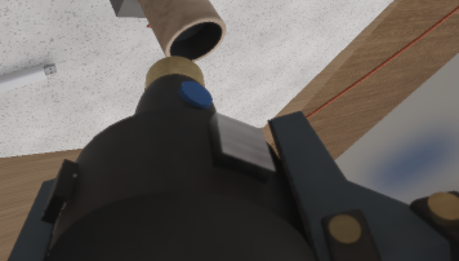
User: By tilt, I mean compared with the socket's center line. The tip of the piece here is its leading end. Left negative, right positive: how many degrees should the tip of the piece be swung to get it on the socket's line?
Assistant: -12.4°
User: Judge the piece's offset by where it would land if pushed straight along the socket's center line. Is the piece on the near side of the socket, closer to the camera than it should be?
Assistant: Yes
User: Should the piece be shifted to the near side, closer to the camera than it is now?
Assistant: No
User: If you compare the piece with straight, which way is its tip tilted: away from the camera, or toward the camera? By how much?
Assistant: Away from the camera, 29.1 degrees
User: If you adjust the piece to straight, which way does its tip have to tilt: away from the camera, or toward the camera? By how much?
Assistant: Toward the camera, 29.1 degrees
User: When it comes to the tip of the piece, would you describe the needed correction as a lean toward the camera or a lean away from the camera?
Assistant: Toward
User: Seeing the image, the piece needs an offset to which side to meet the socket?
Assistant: The right
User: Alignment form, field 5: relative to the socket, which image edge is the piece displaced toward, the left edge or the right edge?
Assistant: Left edge
